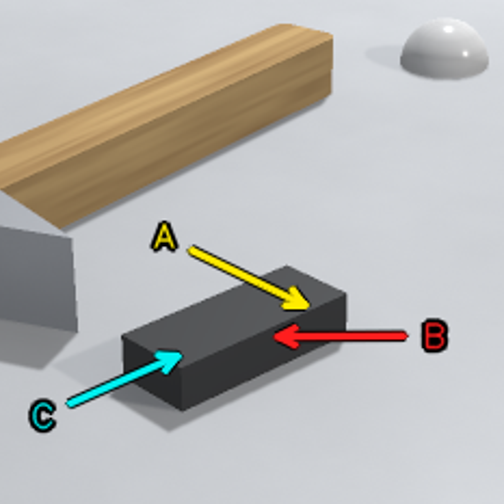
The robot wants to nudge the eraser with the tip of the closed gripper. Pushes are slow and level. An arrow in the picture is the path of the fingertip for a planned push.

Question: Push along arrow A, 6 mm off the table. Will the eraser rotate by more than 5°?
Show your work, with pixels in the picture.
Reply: The push goes from [192, 250] to [304, 305].
In the picture, it goes mostly right.
The center of mass is at [237, 334].
The push's line passes above the center of mass.
Pushing right, above the center of mass, turns it clockwise.
Answer: Yes.
